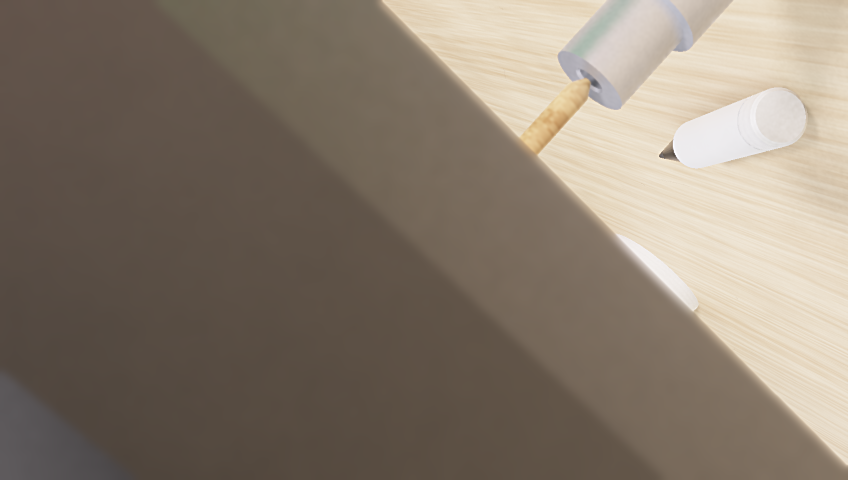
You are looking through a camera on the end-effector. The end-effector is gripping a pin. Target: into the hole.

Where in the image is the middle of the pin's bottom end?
(587, 80)
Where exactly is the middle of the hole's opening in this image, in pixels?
(589, 80)
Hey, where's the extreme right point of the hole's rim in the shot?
(600, 90)
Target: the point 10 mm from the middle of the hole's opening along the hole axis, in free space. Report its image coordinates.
(550, 123)
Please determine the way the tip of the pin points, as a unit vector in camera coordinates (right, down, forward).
[0.67, -0.74, 0.08]
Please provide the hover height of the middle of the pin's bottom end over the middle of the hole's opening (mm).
0.2 mm
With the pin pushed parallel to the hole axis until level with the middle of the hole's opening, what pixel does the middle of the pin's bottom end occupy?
(588, 80)
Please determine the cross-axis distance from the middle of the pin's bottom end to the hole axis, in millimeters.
0.2 mm
